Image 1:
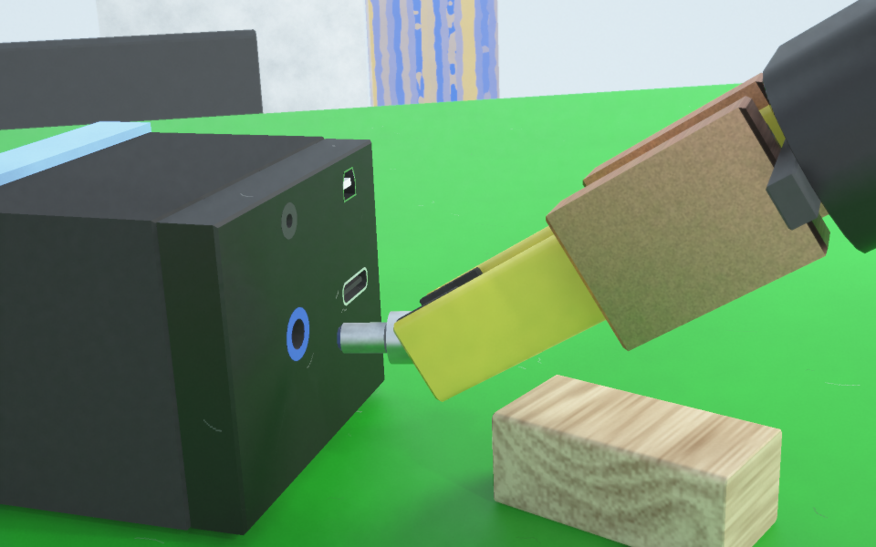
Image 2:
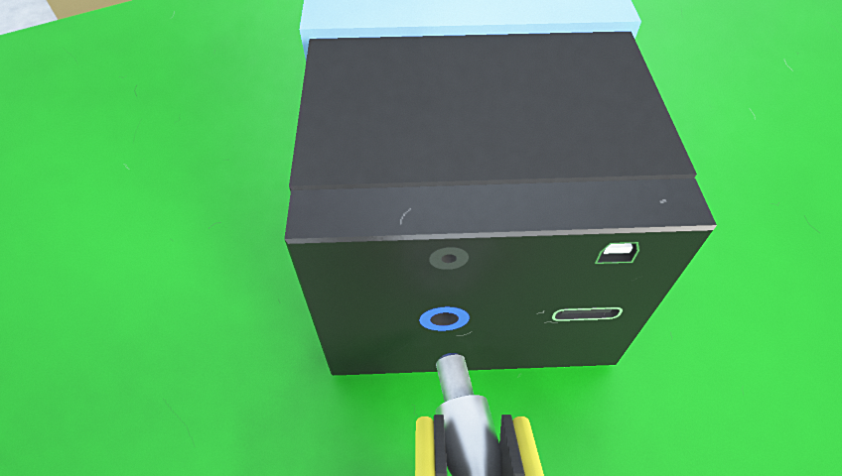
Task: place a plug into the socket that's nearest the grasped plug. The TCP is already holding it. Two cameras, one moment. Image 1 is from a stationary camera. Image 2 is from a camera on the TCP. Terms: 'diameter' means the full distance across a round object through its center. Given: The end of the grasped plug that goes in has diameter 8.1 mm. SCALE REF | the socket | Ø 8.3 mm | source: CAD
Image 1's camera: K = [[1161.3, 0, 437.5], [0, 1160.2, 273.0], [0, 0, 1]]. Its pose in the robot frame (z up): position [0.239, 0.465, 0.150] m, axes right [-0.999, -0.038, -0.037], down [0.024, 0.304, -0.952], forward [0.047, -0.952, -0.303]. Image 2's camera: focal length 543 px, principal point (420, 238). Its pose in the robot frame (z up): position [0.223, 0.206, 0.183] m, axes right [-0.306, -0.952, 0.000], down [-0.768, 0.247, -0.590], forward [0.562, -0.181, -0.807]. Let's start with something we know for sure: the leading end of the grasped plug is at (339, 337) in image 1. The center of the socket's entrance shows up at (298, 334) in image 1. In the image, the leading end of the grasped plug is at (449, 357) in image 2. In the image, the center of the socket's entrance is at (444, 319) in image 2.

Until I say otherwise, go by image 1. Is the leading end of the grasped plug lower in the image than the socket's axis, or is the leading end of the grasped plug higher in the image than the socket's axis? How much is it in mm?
lower, 0.1 mm
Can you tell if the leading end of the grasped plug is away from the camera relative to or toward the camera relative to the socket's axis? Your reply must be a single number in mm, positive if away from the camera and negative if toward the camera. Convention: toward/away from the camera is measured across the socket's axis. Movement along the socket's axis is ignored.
0.7
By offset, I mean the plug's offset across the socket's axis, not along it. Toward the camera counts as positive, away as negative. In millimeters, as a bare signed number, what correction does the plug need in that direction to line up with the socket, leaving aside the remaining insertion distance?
0.7
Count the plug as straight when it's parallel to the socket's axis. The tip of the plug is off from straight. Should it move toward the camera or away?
away
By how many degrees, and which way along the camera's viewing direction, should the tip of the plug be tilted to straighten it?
8° away from the camera
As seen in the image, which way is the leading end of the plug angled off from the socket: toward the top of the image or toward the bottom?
bottom
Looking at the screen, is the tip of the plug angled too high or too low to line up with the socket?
Too low
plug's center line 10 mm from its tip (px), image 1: (376, 337)
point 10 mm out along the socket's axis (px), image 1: (332, 336)
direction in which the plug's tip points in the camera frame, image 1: [-0.99, 0.01, 0.17]
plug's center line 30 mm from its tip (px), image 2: (477, 469)
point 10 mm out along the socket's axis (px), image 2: (446, 351)
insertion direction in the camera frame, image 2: [-0.04, -0.81, 0.59]
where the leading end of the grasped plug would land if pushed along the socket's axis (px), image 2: (446, 319)
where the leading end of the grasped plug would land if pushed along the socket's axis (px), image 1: (299, 334)
